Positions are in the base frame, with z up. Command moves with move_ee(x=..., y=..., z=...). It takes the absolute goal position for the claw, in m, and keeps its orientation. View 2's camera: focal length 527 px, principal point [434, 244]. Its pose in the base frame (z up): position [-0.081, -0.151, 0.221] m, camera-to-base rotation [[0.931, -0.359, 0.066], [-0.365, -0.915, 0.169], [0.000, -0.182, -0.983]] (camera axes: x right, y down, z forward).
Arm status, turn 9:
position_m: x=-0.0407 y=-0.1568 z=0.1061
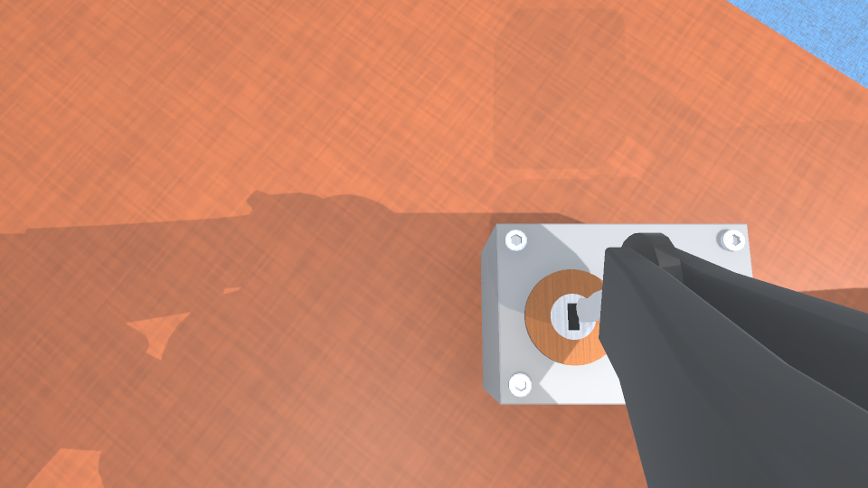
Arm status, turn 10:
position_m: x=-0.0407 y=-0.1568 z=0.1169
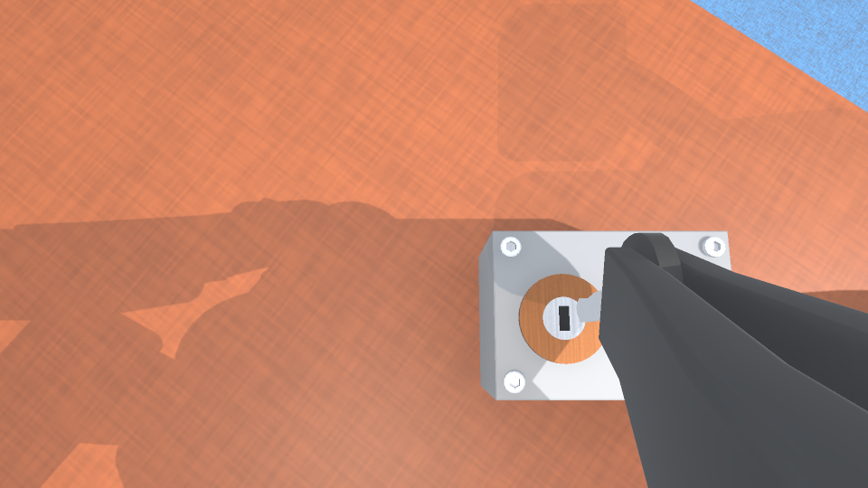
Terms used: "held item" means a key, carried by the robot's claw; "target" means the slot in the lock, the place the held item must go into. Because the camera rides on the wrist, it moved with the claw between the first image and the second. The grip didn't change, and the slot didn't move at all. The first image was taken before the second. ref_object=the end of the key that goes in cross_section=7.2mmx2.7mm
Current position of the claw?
x=-0.0407 y=-0.1568 z=0.1169
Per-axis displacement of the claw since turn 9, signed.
x=0.0000 y=0.0000 z=0.0108
